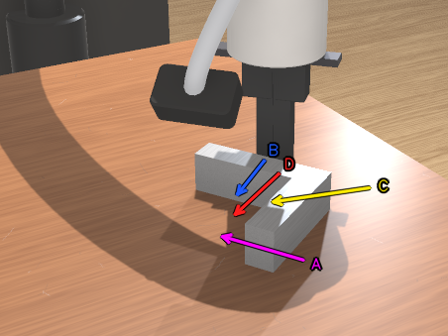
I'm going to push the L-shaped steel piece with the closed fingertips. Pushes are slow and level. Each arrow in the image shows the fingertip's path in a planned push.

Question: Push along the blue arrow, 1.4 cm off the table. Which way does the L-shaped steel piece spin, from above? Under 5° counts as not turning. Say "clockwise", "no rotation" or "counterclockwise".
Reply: counterclockwise

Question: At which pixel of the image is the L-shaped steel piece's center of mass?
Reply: (269, 197)

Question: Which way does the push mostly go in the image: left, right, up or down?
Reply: down

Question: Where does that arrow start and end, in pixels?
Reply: From (264, 160) to (237, 194)
